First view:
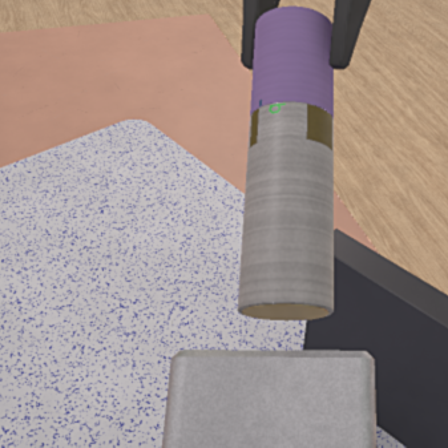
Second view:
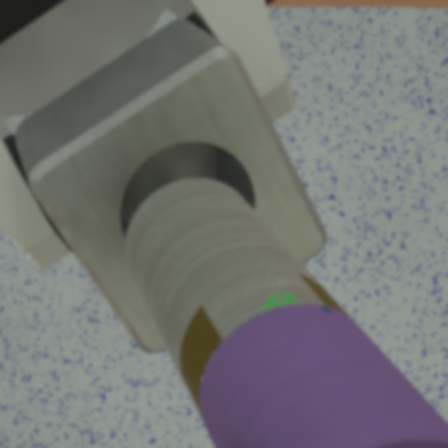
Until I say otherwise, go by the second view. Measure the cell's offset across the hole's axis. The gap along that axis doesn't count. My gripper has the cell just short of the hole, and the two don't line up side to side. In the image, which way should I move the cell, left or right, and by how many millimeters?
Right, 1.8 mm
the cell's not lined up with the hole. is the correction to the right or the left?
to the right
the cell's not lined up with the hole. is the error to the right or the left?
to the left
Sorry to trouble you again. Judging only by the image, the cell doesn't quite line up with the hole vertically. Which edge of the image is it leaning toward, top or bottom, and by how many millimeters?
Bottom, 1.5 mm
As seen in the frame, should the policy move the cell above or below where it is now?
Above
